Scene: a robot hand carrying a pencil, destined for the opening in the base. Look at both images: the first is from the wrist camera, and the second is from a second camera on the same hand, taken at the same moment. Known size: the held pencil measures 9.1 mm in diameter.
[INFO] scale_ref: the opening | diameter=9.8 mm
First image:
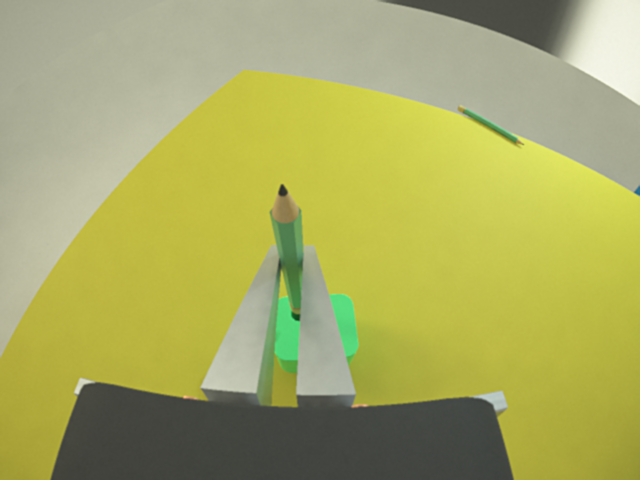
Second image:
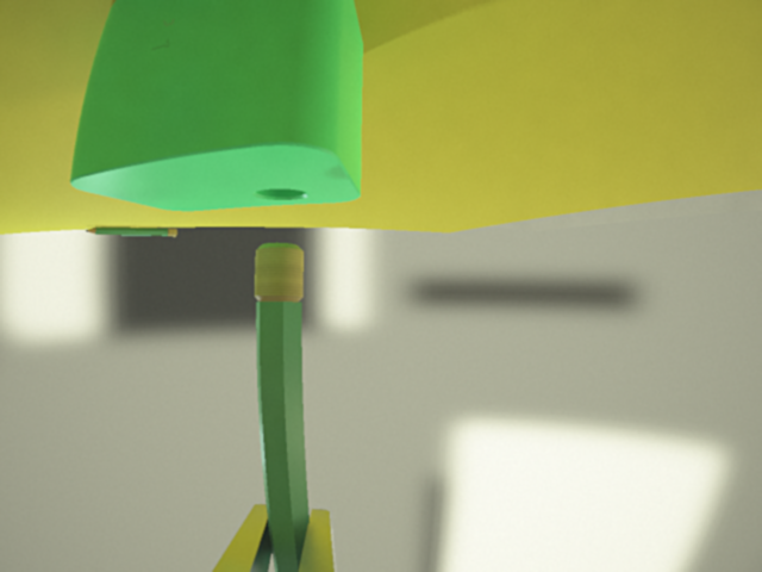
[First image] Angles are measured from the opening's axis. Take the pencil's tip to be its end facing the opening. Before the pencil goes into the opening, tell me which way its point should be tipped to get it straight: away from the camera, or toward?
Toward
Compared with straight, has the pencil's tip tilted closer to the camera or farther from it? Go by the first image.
Farther from the camera.
